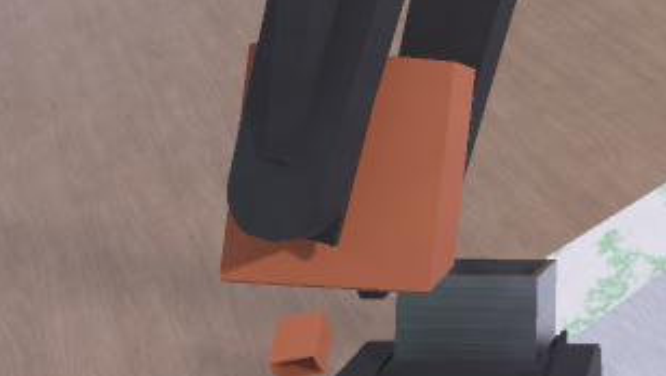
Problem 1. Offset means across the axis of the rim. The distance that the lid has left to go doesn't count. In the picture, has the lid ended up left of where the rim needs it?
Yes

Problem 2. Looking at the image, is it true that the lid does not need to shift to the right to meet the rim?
No

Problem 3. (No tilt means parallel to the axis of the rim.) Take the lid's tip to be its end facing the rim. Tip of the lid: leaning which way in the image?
Left

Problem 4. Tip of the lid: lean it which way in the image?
Right

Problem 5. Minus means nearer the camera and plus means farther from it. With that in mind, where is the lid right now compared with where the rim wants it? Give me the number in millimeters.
-6 mm

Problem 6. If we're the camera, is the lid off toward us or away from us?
toward us

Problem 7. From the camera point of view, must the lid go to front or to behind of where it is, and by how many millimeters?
To behind, 6 mm
